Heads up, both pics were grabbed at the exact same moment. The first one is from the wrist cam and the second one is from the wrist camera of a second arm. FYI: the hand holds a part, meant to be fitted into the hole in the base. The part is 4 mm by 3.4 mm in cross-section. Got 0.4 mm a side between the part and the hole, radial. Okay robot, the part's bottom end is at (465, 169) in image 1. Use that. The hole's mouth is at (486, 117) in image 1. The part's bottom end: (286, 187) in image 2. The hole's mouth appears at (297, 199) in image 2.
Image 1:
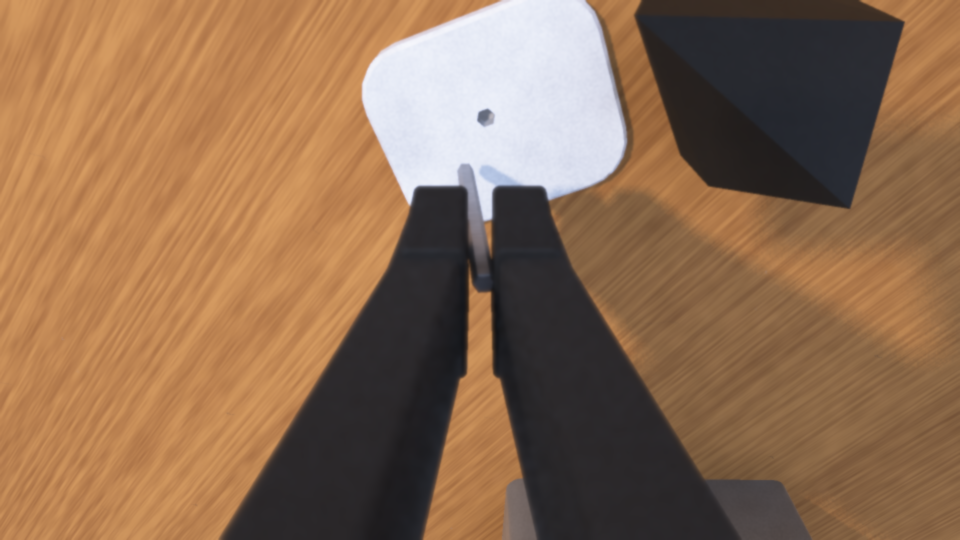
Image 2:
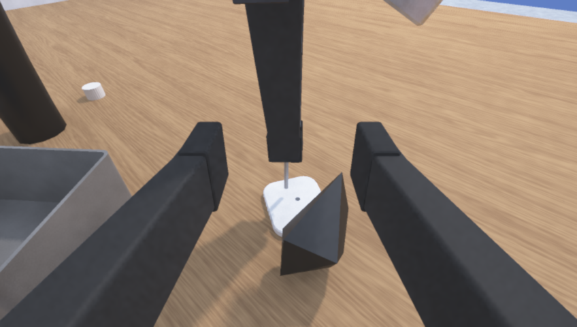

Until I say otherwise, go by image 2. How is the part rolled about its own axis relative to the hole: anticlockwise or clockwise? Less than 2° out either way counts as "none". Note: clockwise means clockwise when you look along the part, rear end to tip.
Clockwise

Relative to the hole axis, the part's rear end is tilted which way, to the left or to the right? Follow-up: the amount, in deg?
Right, 2°

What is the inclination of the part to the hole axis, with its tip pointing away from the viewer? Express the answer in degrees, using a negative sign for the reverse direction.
4

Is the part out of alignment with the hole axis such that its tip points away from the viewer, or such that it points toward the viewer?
Away

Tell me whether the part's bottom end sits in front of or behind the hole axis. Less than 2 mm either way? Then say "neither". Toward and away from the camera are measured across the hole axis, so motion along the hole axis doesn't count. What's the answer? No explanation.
Behind

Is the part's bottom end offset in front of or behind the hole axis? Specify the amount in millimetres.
Behind, 5.9 mm
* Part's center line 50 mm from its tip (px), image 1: (482, 271)
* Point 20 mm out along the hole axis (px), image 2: (297, 182)
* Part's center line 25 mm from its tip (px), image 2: (286, 167)
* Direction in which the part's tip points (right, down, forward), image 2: [-0.02, 0.72, 0.69]
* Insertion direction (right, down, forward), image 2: [0.03, 0.76, 0.65]
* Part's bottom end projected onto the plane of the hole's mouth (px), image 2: (286, 194)
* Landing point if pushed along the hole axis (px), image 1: (465, 157)
